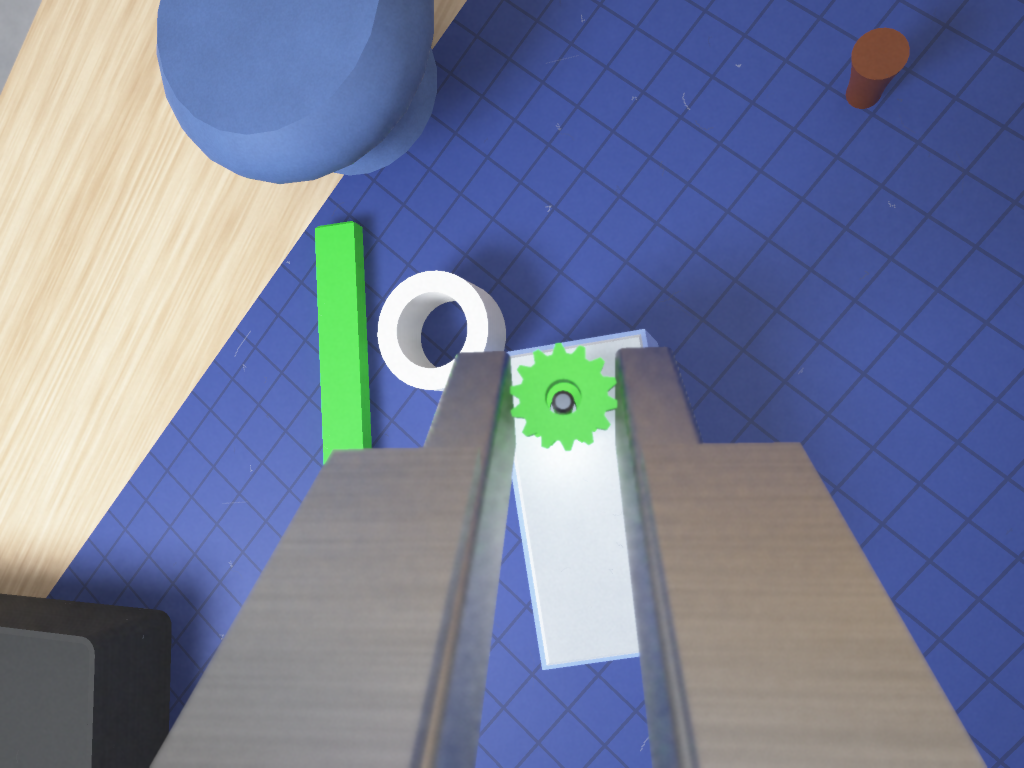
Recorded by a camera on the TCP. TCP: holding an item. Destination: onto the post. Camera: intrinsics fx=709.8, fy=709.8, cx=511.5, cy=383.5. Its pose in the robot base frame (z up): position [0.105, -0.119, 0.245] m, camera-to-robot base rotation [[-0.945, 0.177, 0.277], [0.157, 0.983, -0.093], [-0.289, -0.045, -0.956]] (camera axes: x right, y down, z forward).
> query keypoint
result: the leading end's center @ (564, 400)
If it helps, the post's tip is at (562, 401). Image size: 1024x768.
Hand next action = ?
It's lined up and straight, so guide it straight on.

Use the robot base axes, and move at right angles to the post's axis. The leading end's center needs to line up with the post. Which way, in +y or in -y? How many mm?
-y, 0.4 mm

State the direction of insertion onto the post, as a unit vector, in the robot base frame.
[0.22, 0.00, -0.98]

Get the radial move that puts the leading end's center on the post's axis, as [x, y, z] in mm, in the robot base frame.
[0.2, -0.4, 0.0]

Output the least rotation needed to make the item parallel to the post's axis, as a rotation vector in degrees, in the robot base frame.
[0, -1, 0]
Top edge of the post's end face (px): (562, 393)
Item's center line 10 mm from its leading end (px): (563, 396)
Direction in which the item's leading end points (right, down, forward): [0.09, 0.08, 0.99]

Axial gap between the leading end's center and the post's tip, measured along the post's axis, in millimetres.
Hard to tell from nearly end-on: about 8 to 25 mm. A look from the side would settle it.
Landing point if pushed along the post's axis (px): (564, 402)
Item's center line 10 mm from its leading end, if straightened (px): (564, 396)
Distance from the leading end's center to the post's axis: 0.5 mm
